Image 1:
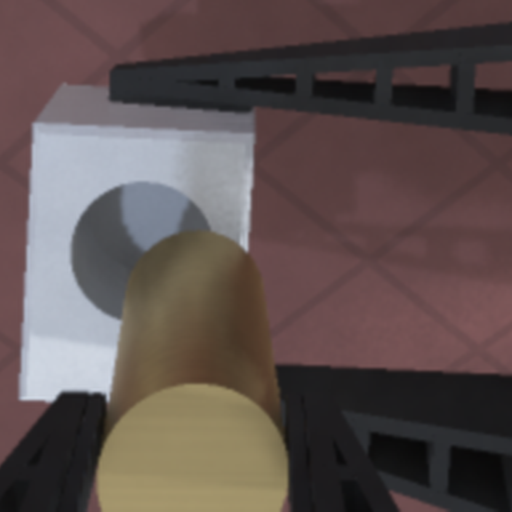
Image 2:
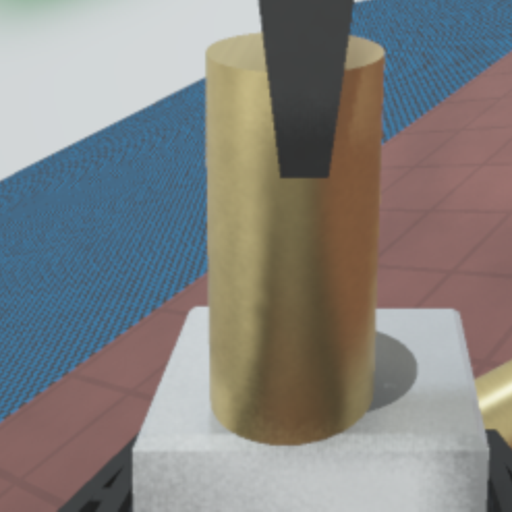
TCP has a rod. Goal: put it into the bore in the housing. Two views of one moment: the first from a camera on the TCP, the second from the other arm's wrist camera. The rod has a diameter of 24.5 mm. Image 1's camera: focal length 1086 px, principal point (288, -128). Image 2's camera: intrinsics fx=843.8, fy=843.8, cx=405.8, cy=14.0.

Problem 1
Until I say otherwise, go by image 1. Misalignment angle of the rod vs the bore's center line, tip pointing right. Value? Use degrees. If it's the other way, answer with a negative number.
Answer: -3
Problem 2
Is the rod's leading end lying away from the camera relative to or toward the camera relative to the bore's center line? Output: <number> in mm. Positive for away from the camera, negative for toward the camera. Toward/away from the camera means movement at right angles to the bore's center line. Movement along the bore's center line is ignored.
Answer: +5.6
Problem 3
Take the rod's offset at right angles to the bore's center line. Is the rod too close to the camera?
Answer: No.
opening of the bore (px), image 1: (142, 252)
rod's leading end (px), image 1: (195, 298)
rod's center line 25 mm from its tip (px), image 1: (194, 369)
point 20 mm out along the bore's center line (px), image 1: (130, 301)
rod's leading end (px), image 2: (292, 389)
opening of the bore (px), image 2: (339, 366)
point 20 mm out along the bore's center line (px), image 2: (342, 250)
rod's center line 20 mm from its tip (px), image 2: (294, 267)
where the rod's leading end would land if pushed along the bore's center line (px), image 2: (292, 403)
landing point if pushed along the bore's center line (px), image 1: (195, 292)
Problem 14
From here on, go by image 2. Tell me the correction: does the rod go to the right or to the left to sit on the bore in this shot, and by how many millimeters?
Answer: To the right, 7.3 millimeters
